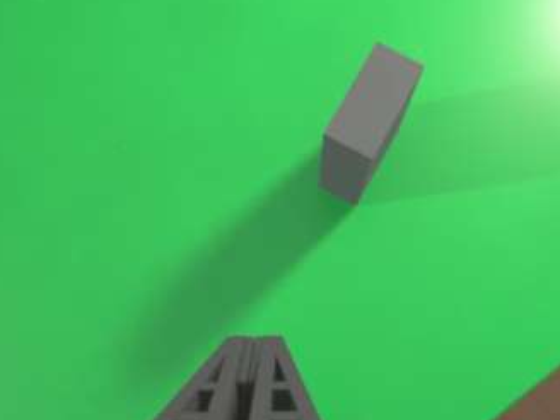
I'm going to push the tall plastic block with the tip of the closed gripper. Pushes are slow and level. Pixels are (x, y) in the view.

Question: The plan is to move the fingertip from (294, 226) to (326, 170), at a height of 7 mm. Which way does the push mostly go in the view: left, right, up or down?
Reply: up

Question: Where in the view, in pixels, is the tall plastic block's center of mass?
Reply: (365, 133)

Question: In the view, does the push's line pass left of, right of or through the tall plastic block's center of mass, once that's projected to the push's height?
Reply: Left of it

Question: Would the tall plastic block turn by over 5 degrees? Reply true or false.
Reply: true
